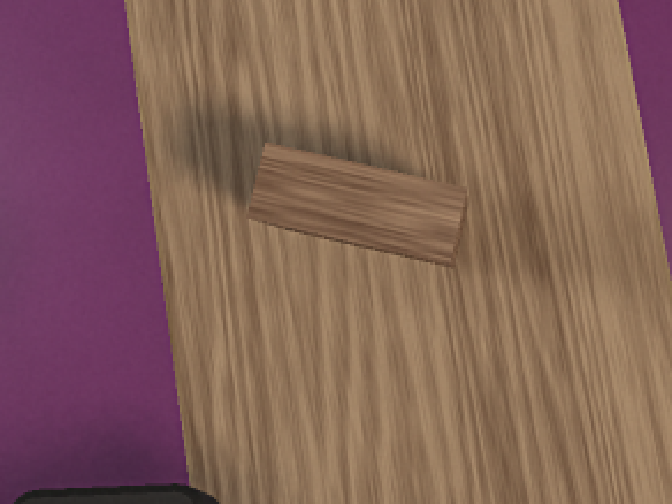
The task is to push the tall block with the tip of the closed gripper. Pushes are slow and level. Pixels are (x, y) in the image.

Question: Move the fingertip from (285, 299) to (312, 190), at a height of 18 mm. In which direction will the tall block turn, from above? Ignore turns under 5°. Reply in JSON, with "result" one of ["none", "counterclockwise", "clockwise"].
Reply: {"result": "clockwise"}
